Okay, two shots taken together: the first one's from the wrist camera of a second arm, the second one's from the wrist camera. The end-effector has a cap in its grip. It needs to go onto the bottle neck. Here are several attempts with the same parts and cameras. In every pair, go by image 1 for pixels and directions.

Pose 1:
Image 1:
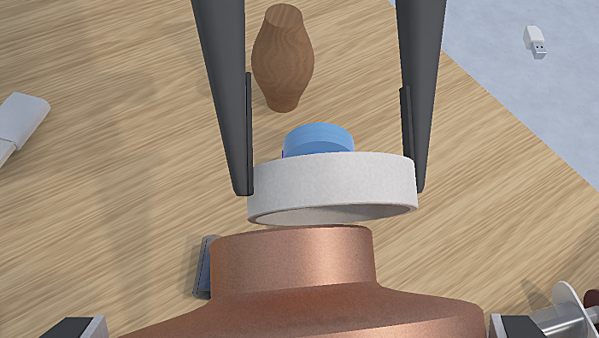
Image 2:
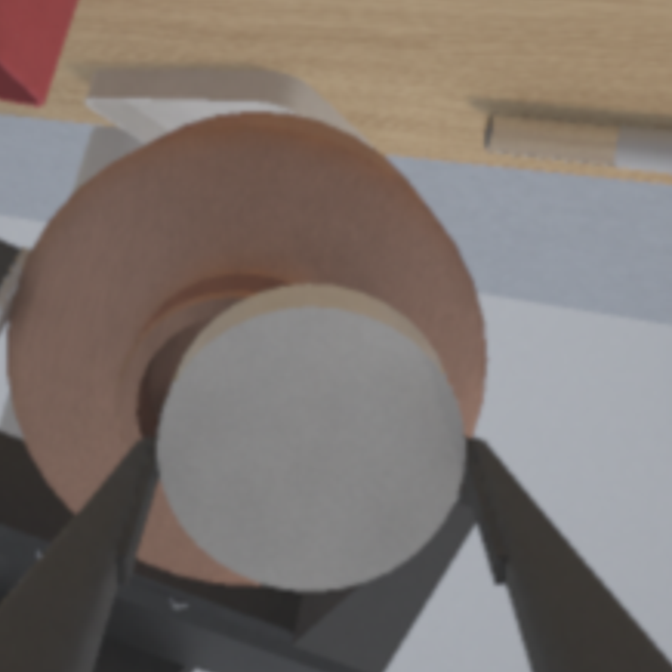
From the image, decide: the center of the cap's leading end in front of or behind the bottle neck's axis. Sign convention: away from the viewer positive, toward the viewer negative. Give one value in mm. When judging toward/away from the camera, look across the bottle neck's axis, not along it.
4.6

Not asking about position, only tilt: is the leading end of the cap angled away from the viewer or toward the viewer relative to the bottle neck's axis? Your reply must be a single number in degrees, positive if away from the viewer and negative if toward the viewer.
1.4

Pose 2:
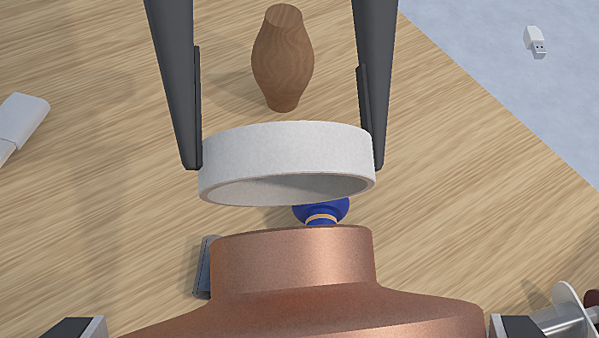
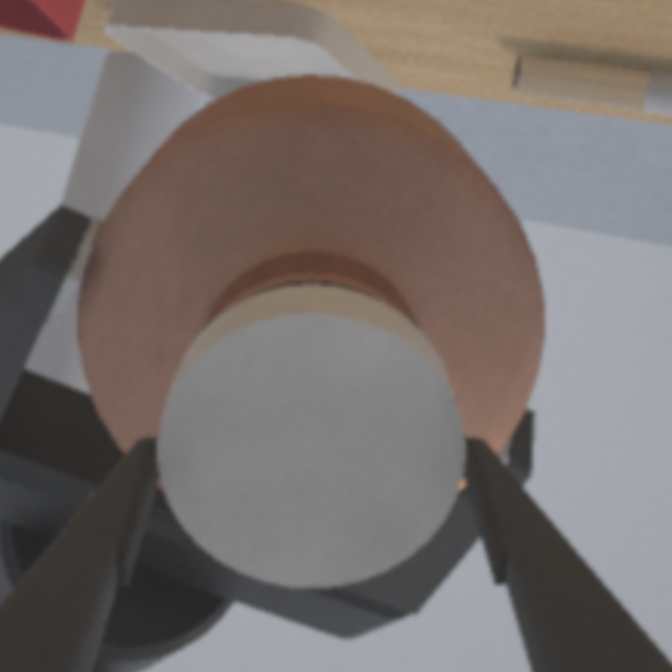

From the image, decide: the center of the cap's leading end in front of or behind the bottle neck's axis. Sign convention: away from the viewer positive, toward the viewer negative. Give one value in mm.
0.0

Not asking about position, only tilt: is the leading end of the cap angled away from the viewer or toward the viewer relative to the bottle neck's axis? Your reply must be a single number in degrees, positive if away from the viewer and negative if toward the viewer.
0.0

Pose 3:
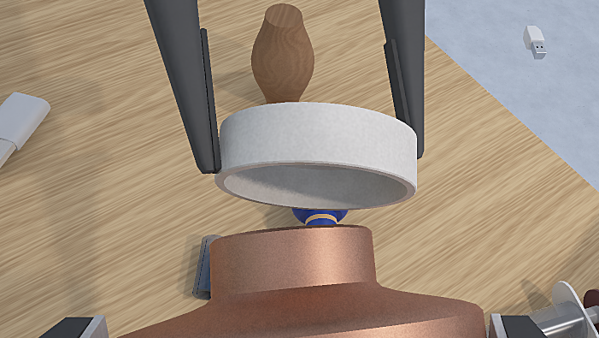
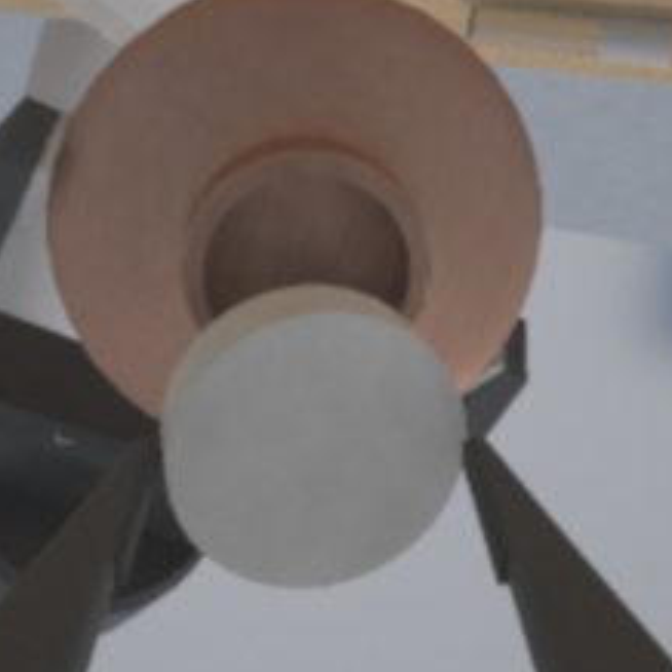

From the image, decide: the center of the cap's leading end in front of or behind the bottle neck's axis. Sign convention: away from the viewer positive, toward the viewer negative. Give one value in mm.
-19.7

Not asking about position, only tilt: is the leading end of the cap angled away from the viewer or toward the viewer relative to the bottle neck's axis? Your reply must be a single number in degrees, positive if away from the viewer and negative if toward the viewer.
-2.9

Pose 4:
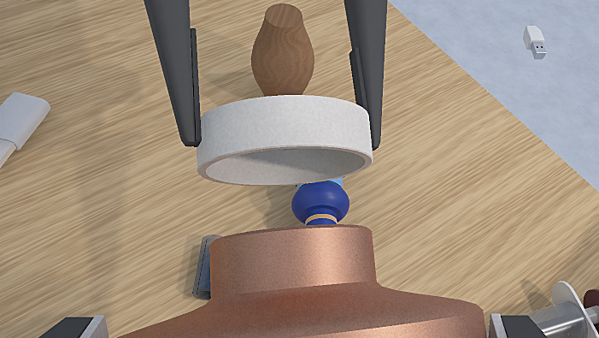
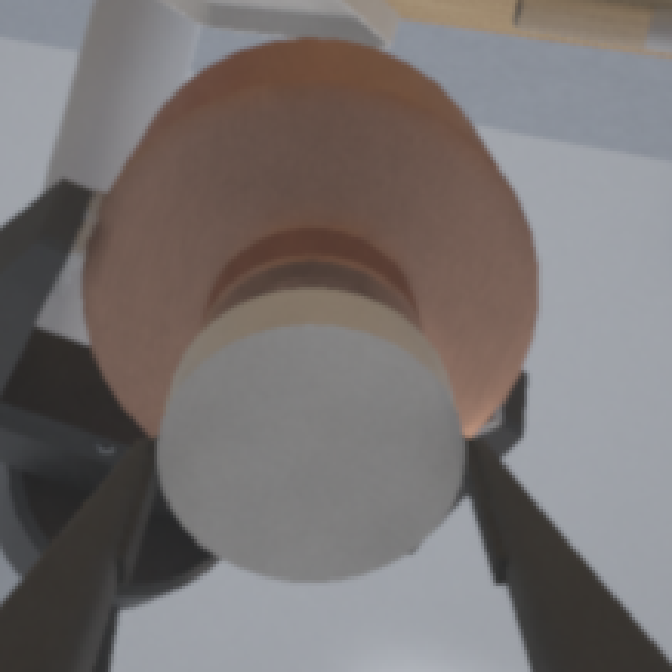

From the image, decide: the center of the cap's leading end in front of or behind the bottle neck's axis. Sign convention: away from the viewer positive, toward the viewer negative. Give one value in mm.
0.1

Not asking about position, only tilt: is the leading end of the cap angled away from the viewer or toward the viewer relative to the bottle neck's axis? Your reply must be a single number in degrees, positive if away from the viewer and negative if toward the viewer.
-0.1

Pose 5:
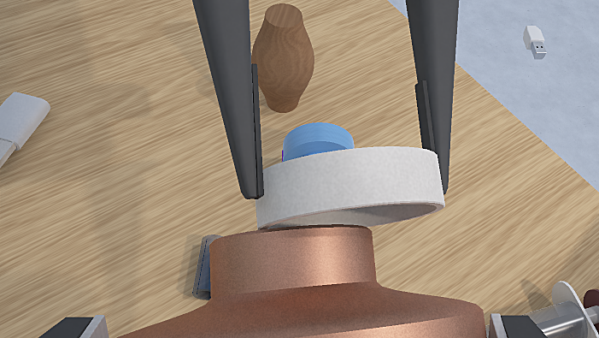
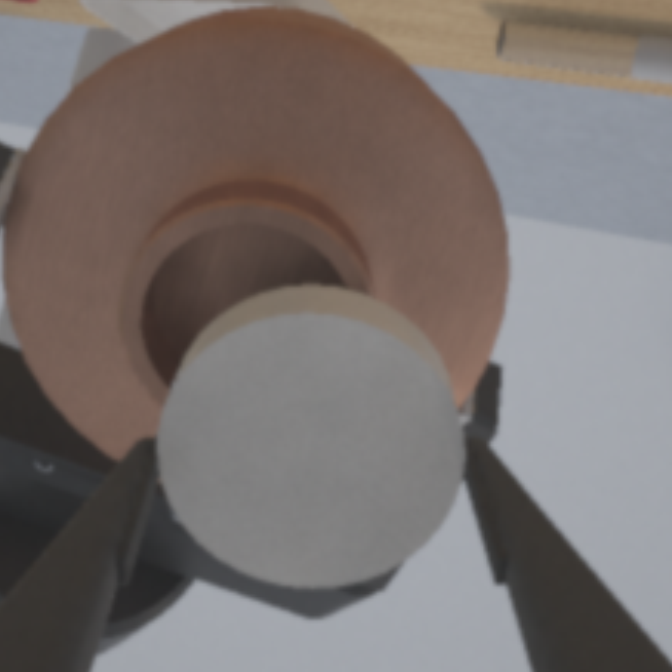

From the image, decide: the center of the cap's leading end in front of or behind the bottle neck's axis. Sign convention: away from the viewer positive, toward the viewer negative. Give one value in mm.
-9.8

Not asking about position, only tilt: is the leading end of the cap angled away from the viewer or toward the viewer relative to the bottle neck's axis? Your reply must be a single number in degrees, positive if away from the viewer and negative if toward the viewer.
0.7

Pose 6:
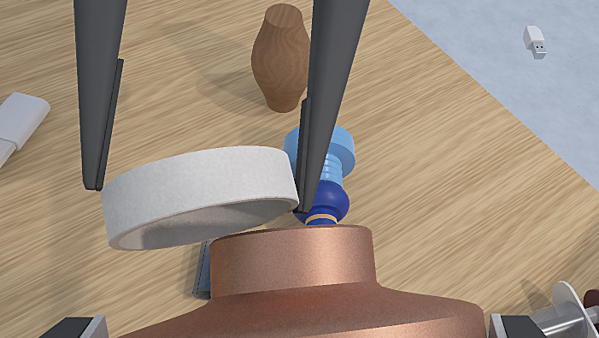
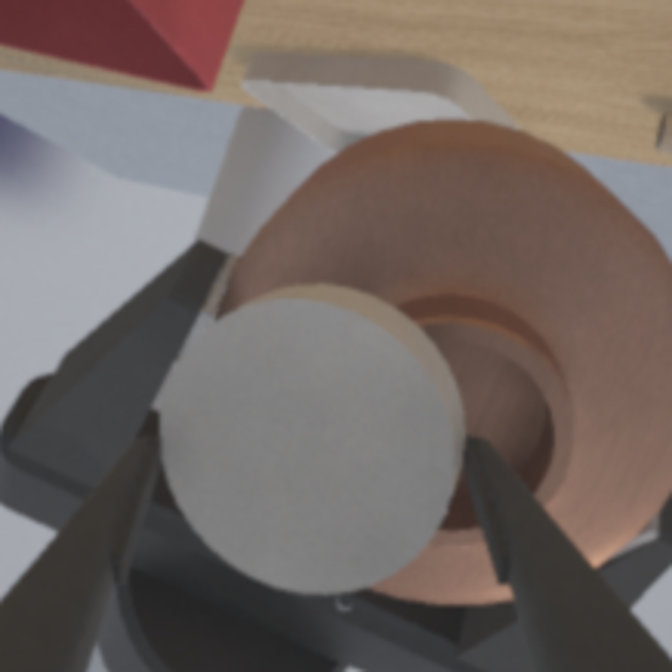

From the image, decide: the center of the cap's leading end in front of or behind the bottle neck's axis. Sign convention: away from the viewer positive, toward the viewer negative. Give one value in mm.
-2.6
